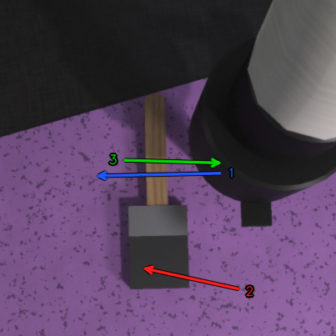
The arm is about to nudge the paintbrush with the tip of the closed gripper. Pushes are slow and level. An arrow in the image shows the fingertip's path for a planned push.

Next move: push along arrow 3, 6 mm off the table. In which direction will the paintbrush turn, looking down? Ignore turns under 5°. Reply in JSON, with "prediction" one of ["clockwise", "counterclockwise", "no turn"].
{"prediction": "clockwise"}
